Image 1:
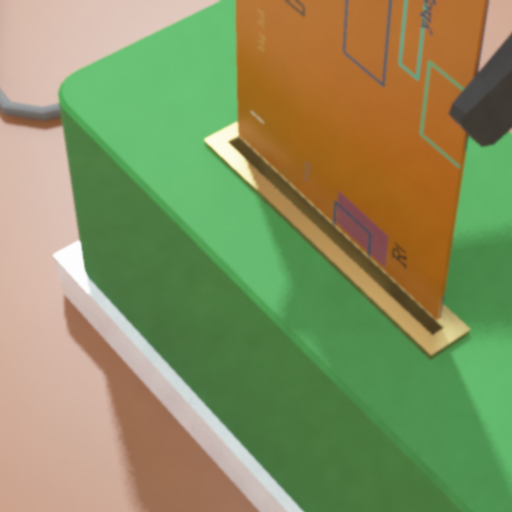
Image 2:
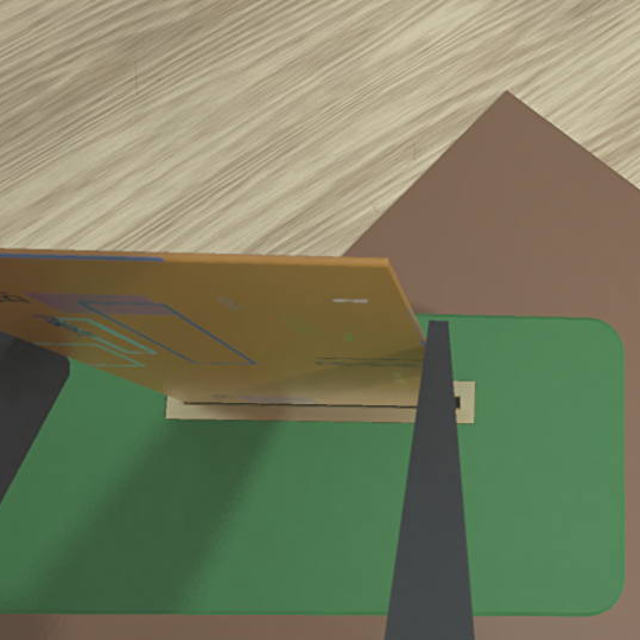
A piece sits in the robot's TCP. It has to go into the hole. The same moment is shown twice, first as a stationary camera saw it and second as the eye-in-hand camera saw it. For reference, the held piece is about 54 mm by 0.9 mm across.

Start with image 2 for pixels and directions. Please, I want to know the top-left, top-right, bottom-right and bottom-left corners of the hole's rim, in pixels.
[183, 391], [459, 396], [459, 408], [182, 403]
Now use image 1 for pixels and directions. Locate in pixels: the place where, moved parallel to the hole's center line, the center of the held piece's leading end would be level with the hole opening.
[334, 227]
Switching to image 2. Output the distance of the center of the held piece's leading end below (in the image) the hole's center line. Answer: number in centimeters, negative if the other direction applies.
0.07
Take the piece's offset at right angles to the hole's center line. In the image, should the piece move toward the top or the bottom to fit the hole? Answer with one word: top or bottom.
top
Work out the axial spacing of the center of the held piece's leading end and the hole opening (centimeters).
0.13
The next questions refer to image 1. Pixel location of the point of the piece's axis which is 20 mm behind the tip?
[339, 139]
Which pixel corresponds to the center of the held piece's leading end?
[334, 222]
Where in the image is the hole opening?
[331, 229]
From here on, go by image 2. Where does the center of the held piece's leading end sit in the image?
[320, 402]
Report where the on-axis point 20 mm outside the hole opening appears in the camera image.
[295, 381]
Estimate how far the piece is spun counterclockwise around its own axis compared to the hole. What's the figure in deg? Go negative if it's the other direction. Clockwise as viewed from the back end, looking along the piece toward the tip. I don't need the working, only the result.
0.0
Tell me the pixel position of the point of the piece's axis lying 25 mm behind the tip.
[285, 378]
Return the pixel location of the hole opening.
[322, 399]
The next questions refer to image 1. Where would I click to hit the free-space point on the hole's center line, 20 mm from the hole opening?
[335, 147]
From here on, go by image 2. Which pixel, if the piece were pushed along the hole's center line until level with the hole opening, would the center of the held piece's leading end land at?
[322, 403]
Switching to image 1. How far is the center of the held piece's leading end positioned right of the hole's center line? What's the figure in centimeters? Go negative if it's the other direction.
0.05
